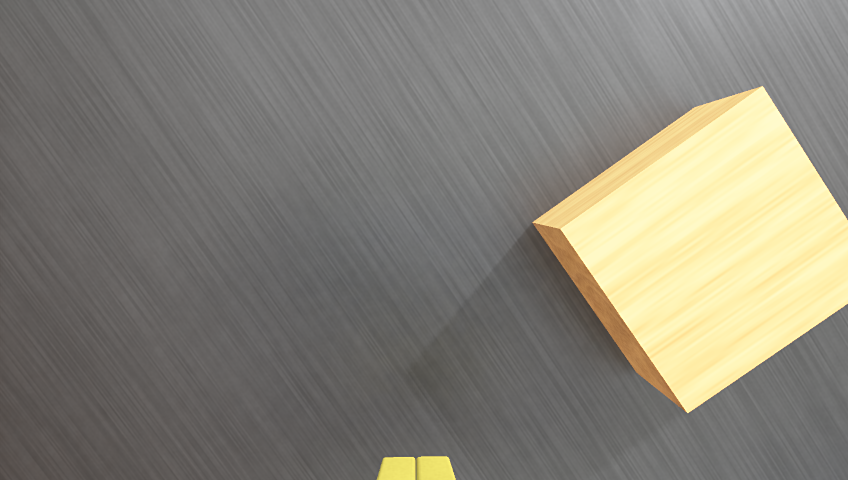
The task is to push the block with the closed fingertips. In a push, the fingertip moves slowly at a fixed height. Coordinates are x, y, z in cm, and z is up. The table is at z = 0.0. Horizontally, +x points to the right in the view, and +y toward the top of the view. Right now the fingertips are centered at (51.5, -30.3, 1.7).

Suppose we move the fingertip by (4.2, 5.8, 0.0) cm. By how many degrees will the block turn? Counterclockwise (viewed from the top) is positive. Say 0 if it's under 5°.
-32

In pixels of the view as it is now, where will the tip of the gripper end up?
(621, 196)

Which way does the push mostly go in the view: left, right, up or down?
up

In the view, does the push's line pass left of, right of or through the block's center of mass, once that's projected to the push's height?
Left of it
